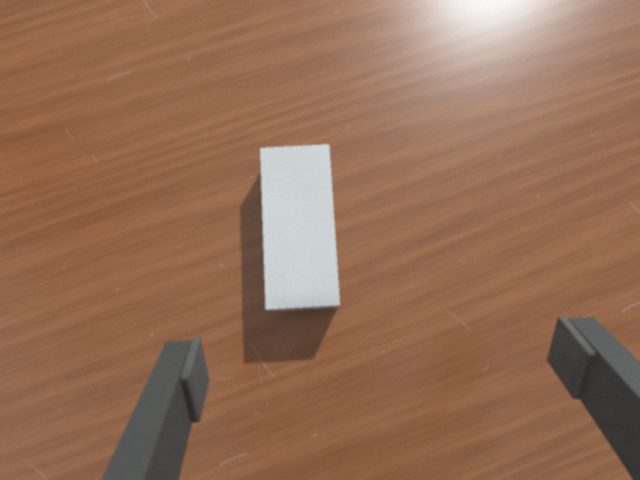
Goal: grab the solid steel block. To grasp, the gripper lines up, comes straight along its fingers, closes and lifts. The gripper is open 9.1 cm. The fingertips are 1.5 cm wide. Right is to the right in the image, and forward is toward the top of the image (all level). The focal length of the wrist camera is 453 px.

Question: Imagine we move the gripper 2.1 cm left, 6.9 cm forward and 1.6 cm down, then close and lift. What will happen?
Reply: The fingers miss it, and close on air.

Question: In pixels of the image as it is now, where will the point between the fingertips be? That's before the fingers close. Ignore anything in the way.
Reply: [304, 132]

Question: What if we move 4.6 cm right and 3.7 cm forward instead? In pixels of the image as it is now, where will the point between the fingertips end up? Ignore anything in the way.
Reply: [539, 210]

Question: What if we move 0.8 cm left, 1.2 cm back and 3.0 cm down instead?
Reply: [342, 384]

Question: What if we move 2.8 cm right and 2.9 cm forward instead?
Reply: [478, 240]
